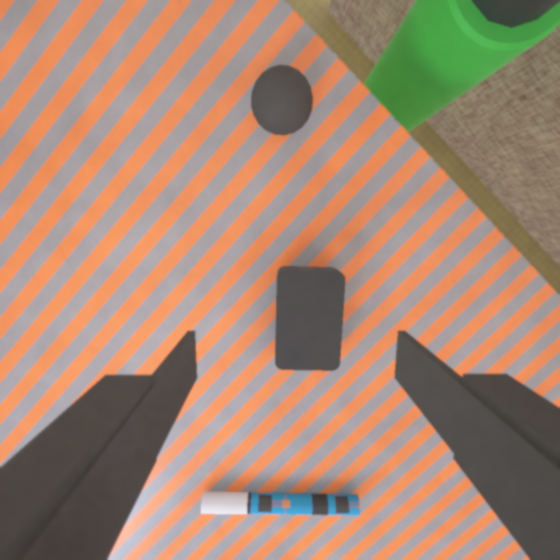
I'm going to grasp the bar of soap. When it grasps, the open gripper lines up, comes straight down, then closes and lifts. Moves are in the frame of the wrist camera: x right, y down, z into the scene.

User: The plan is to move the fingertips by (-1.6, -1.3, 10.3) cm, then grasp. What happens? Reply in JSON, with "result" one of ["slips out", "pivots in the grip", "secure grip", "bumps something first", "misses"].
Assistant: {"result": "bumps something first"}

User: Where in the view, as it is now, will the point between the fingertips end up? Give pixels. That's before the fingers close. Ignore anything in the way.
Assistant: (269, 305)

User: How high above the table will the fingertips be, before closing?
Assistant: 1.1 cm

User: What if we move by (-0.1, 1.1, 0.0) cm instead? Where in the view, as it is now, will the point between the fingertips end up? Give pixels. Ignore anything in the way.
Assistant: (293, 377)

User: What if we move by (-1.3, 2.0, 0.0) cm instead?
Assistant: (267, 396)

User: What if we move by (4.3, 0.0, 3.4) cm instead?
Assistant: (369, 339)

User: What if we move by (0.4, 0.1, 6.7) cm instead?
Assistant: (297, 331)

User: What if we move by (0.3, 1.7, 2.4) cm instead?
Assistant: (298, 375)

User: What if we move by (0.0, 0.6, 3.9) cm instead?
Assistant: (293, 348)

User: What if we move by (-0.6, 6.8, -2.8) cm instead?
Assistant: (284, 554)

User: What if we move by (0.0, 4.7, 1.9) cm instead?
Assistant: (294, 436)
